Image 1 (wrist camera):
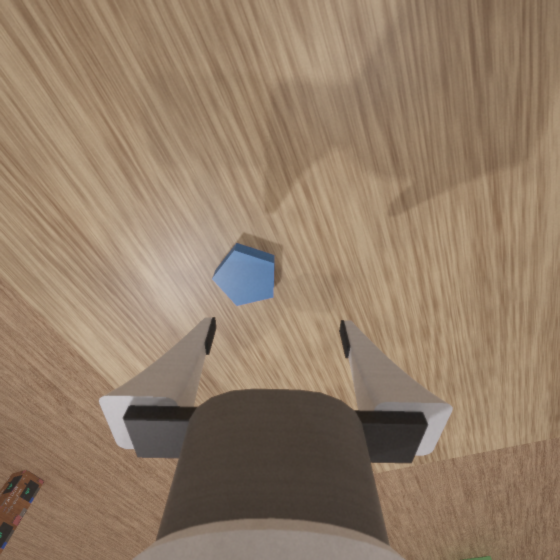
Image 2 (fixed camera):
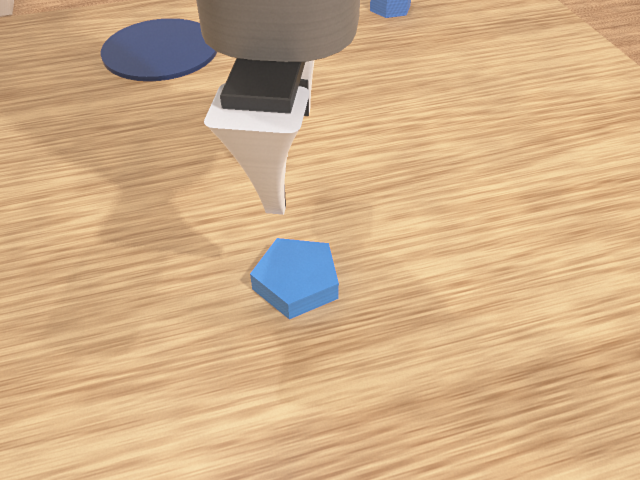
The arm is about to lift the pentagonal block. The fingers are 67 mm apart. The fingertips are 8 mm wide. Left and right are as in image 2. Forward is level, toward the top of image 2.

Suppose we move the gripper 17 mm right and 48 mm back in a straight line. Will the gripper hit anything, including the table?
No.
